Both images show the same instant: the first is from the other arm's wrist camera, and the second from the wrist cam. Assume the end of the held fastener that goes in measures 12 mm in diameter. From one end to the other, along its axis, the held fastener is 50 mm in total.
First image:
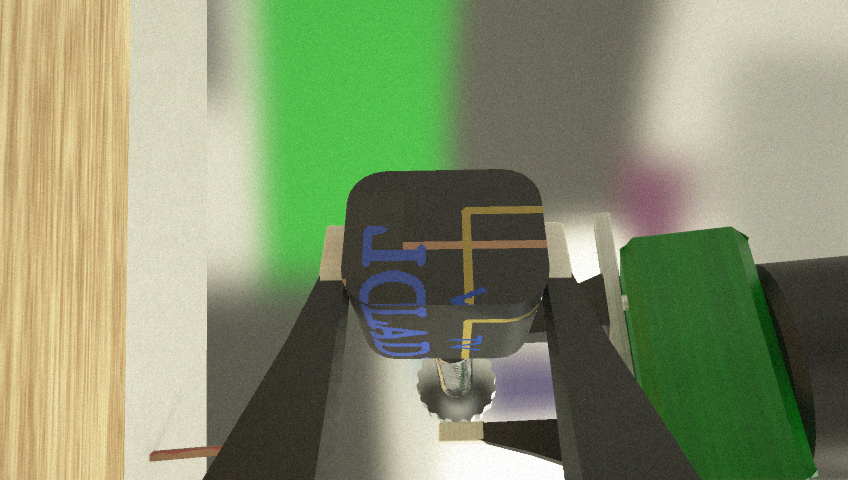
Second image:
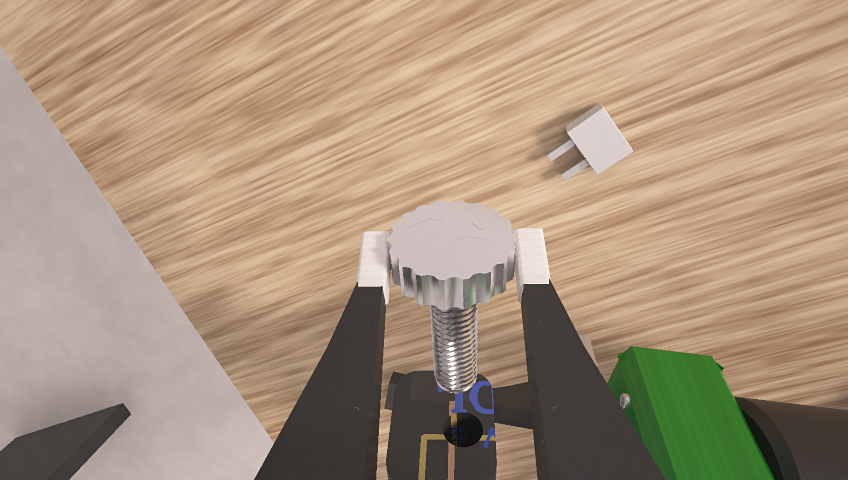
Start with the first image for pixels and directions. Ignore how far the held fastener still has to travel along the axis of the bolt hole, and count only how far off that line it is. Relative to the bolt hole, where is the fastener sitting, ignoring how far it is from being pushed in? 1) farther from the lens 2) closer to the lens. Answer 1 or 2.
1
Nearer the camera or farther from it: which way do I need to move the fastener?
Nearer the camera.
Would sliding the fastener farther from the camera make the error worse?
Yes
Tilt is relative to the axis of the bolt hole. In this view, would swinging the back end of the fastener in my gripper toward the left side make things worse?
No
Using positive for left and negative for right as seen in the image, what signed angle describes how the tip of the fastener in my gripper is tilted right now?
2.1°
